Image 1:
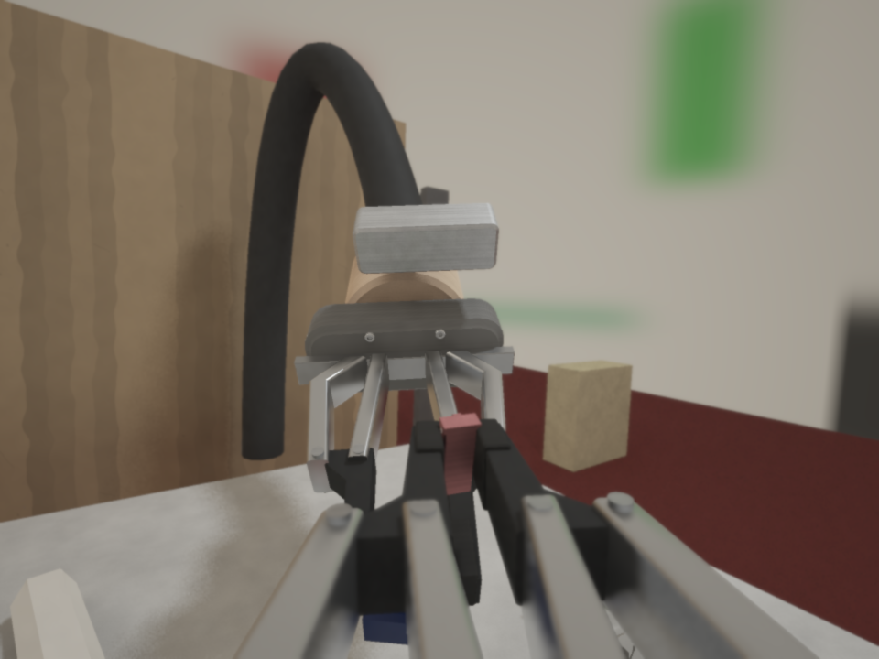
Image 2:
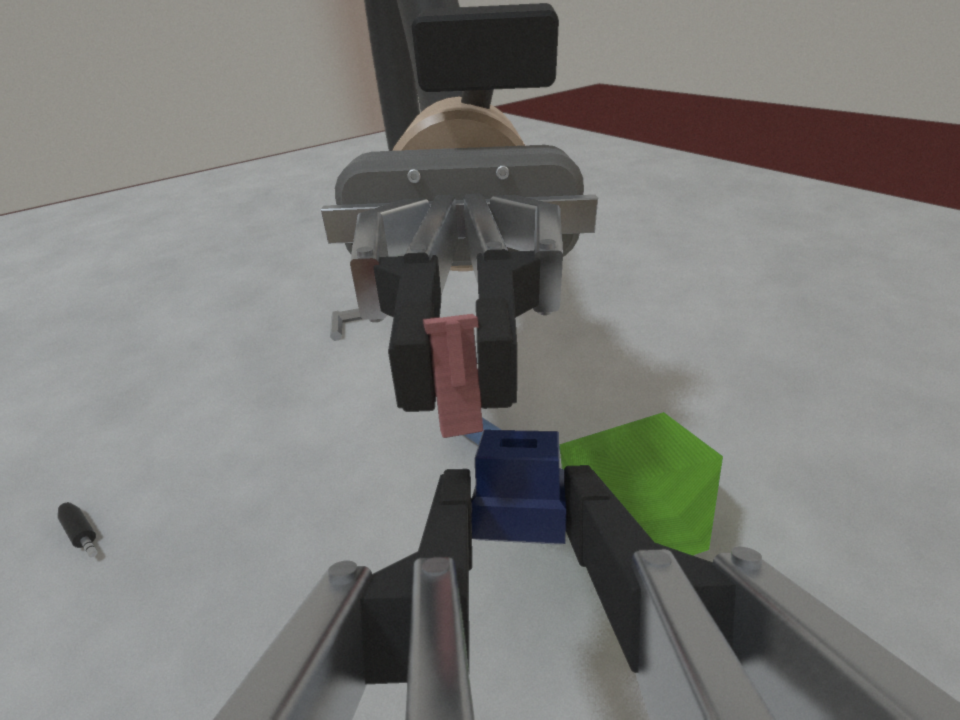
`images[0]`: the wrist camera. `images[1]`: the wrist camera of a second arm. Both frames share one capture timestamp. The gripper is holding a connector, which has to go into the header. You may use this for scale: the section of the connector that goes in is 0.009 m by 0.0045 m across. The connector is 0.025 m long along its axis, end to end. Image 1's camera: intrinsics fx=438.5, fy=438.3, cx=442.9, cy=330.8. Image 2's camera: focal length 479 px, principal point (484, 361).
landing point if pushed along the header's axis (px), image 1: (453, 514)
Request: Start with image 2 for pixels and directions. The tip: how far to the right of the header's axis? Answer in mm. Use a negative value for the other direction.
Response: -13.4
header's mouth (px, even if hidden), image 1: (409, 560)
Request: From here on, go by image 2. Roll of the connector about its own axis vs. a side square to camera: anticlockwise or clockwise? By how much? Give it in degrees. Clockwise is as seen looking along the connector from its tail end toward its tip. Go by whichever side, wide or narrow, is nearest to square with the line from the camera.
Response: anticlockwise, 8°
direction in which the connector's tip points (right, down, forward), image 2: [0.08, 0.96, 0.28]
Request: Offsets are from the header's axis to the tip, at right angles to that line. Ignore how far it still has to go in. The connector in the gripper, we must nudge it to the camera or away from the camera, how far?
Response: Away from the camera, 15.4 mm.
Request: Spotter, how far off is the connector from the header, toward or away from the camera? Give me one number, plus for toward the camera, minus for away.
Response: +15.4 mm
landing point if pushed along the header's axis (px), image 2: (464, 475)
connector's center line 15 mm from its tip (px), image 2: (454, 366)
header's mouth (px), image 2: (518, 443)
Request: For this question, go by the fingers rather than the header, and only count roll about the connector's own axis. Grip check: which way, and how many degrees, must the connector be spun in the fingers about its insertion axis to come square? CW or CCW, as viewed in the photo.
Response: CW 12°
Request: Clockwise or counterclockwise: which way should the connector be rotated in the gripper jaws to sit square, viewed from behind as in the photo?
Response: Clockwise
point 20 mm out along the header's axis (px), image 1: (407, 508)
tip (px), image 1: (454, 488)
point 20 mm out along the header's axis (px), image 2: (517, 368)
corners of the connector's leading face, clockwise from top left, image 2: (440, 430), (479, 424), (483, 432), (442, 439)
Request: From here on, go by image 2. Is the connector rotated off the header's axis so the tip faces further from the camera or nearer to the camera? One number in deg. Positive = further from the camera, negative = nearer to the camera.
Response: 0
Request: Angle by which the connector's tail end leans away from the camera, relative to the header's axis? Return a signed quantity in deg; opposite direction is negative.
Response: 0
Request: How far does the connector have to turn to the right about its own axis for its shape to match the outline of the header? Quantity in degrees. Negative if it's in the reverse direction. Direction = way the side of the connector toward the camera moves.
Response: -21
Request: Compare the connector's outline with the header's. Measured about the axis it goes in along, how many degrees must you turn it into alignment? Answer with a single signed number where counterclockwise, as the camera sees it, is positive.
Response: -21 degrees
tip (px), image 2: (461, 431)
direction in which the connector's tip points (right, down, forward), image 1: [-0.06, 0.90, 0.44]
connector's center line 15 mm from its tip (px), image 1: (457, 449)
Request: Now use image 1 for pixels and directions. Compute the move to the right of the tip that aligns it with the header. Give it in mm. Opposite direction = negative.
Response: -12.9
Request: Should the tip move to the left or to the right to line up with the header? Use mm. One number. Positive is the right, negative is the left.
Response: -12.9
